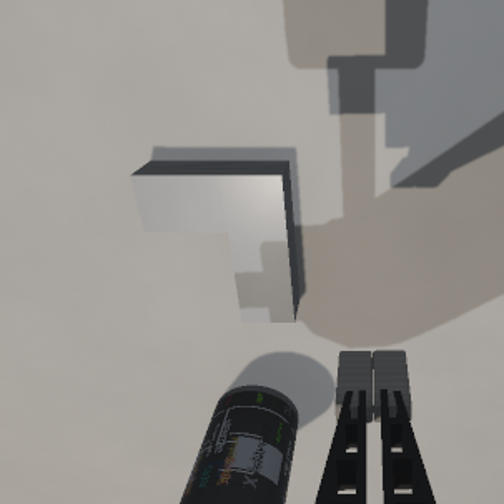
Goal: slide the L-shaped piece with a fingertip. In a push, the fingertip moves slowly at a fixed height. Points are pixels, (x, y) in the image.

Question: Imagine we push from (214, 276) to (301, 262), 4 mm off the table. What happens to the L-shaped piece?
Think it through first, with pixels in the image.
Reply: In the image, it goes mostly right.
The center of mass is at (240, 229). Projected to the push's height, it's at (243, 223).
The push's line passes below the center of mass.
Pushing right, below the center of mass, turns it counterclockwise.
Answer: It slides, and turns counterclockwise by about 45° (seen from above).
